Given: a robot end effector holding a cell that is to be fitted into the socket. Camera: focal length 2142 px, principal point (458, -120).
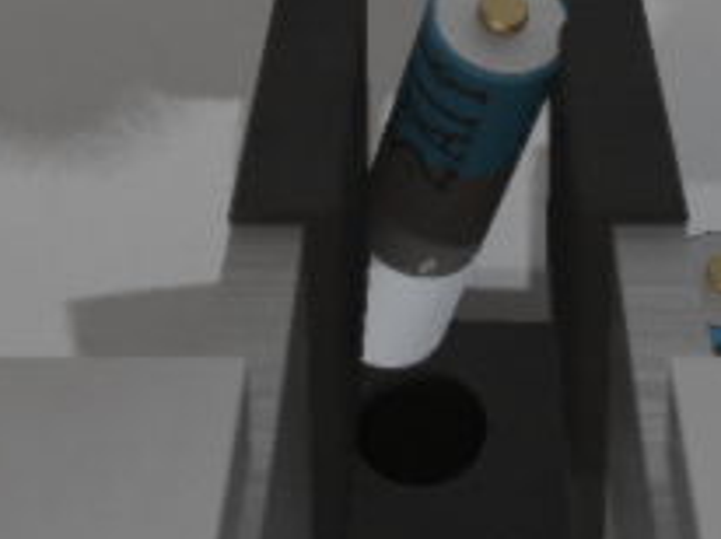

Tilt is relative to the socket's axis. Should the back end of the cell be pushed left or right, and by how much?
Left, 12°
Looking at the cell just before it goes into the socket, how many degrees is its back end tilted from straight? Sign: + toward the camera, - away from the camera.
+8°
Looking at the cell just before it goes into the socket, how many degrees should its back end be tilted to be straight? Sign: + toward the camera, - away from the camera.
-8°
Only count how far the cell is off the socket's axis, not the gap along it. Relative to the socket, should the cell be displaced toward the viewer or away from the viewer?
Toward the viewer
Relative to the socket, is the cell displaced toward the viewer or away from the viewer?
Away from the viewer
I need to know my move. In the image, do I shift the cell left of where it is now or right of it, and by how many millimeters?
Right of it, 2.7 mm
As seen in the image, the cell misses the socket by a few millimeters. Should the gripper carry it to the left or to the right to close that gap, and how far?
To the right, 2.7 mm
